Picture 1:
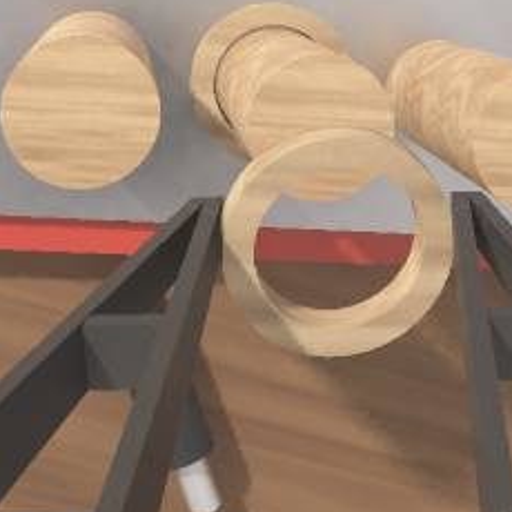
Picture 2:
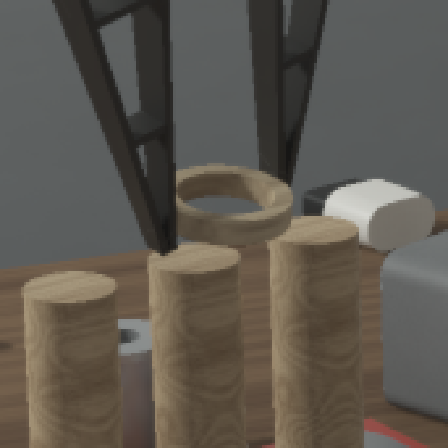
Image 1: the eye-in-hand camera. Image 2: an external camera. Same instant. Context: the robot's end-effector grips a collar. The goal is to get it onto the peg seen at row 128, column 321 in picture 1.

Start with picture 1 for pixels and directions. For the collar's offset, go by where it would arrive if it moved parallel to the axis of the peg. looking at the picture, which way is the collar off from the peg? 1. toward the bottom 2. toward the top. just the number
1
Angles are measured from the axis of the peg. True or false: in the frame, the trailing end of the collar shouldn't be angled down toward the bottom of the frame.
True
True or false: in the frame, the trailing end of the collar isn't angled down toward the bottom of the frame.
False
